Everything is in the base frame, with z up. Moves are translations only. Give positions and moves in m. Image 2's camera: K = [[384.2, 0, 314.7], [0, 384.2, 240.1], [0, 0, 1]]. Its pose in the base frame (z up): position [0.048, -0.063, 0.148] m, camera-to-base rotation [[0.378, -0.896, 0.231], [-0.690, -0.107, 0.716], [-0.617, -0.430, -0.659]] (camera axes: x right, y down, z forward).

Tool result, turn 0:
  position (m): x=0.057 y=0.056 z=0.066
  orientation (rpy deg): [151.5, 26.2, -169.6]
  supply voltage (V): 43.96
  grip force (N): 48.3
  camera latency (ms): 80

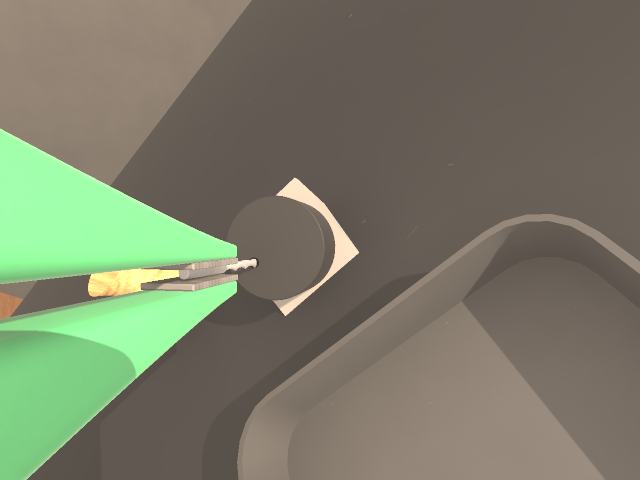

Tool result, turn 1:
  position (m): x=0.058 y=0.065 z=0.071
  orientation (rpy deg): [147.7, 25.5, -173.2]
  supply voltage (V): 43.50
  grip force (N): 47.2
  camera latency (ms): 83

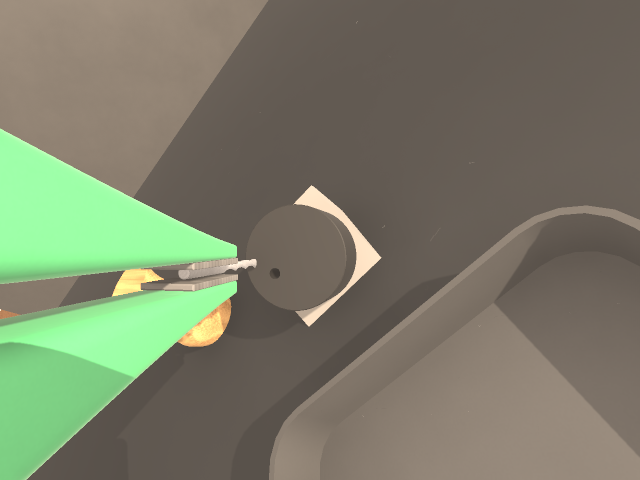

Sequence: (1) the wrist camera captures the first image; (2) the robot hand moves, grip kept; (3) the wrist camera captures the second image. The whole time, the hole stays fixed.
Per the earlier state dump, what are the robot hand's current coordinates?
x=0.058 y=0.065 z=0.071
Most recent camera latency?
83 ms
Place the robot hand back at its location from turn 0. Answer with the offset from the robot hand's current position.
x=-0.001 y=-0.009 z=-0.005
